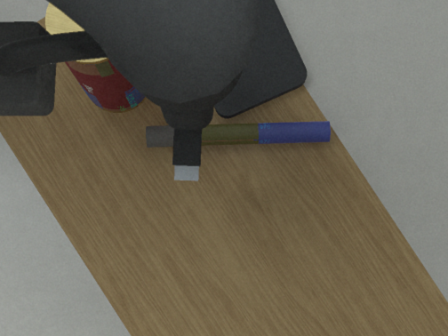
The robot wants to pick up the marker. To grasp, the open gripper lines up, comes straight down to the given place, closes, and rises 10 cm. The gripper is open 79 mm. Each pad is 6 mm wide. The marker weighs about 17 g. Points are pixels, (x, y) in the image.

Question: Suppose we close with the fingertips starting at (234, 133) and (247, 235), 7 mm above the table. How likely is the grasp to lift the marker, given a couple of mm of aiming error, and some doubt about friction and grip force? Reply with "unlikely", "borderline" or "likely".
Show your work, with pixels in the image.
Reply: Way in: a finger hits the marker at (230, 131).
Answer: unlikely
